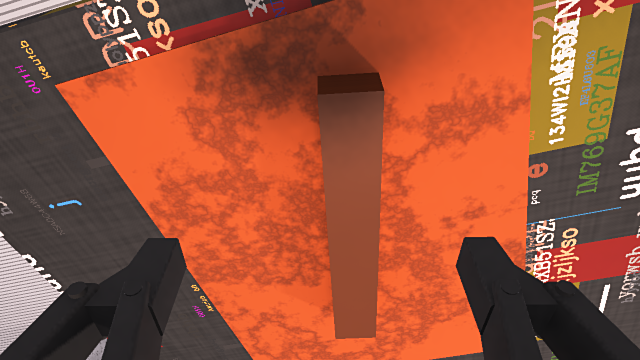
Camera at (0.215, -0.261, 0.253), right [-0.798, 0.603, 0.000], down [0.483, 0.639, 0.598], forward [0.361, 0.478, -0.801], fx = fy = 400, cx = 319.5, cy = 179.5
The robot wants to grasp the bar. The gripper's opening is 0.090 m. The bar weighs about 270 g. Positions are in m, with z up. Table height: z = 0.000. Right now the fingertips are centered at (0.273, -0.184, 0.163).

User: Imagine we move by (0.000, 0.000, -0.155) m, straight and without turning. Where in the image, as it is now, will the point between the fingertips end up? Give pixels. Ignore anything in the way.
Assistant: (320, 71)

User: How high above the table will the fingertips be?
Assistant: 0.008 m

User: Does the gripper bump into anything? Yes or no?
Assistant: No

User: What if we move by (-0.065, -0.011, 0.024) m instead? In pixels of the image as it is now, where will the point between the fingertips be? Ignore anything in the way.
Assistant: (541, 177)

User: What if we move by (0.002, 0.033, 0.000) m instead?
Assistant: (370, 304)

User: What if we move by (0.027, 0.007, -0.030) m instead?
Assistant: (279, 235)

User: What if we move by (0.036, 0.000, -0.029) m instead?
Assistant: (252, 237)

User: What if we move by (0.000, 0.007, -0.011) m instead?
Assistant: (333, 241)

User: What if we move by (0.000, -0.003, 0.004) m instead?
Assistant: (315, 258)

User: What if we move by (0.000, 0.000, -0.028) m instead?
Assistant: (320, 198)

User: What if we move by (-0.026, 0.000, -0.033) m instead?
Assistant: (378, 155)
